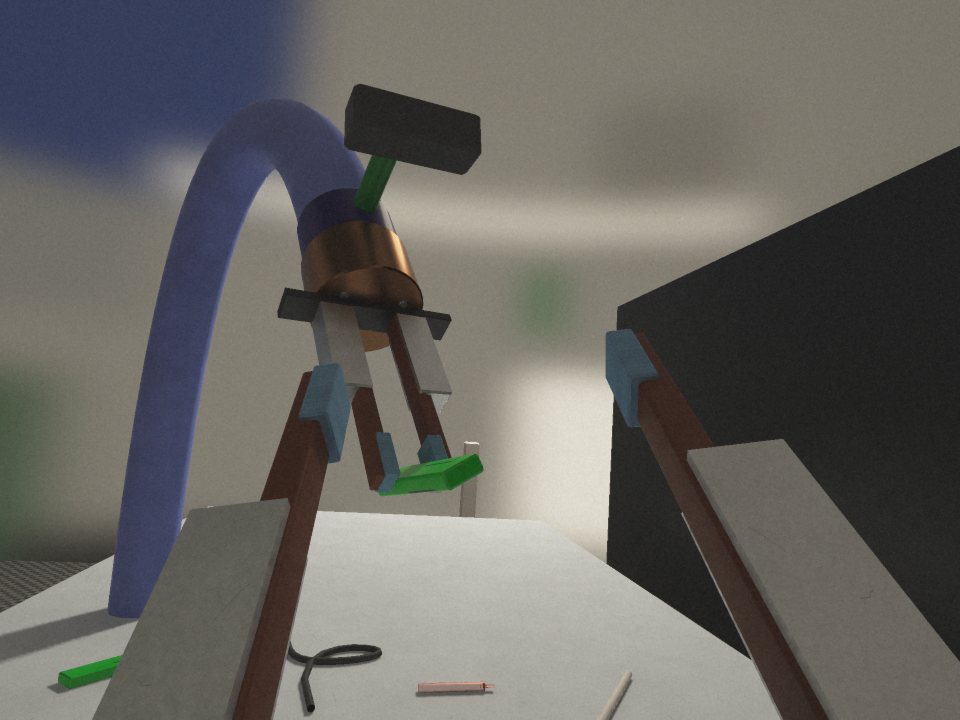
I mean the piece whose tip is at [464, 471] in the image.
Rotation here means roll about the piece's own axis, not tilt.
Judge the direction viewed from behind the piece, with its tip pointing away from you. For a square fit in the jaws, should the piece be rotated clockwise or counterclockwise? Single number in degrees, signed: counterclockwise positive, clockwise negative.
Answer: +26
